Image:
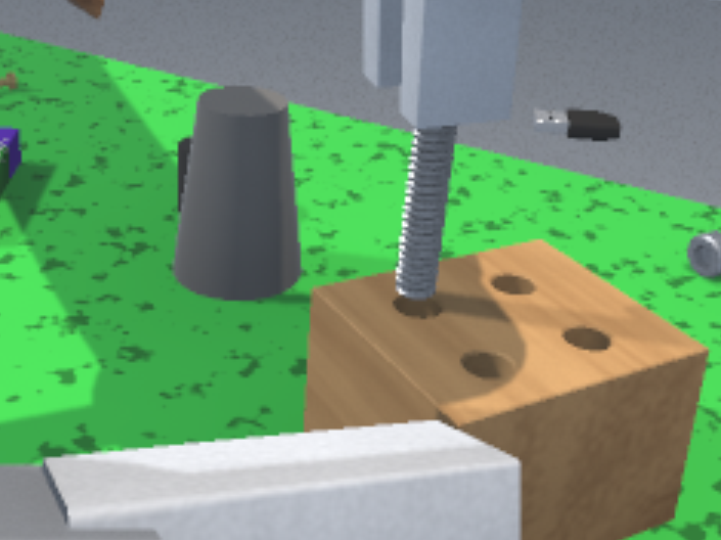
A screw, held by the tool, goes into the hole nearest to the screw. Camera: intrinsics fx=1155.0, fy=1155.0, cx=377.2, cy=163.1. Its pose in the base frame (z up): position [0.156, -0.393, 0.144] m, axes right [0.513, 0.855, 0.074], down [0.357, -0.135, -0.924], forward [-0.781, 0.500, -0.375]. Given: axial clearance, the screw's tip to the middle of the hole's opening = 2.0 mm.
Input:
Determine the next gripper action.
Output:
Tilt the screw's top 3.5 degrees farther from the camera, pivoting on its tip. Shift the screw 1.0 mm right and 2.5 mm closer to the camera. Then push it straight in.
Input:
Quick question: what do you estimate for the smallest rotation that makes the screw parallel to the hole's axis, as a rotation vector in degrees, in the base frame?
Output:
[-1, -4, 0]
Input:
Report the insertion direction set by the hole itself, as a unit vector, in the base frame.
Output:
[0.00, 0.00, -1.00]
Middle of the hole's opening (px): (418, 305)
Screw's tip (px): (415, 289)
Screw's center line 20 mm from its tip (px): (426, 195)
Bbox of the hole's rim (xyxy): [396, 294, 441, 316]
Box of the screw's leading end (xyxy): [395, 278, 435, 300]
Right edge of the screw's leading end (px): (435, 291)
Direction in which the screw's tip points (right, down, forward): [-0.09, 0.90, 0.43]
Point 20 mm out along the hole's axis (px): (428, 208)
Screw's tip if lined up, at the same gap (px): (419, 296)
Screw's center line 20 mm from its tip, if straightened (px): (424, 192)
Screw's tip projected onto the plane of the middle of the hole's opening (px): (414, 298)
